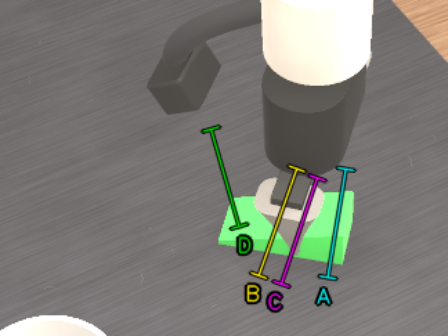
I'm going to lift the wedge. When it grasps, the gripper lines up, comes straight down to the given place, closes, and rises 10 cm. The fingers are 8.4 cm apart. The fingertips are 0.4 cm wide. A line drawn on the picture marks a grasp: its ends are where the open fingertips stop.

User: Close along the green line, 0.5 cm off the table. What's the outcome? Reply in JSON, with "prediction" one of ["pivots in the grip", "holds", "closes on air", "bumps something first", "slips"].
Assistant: {"prediction": "bumps something first"}
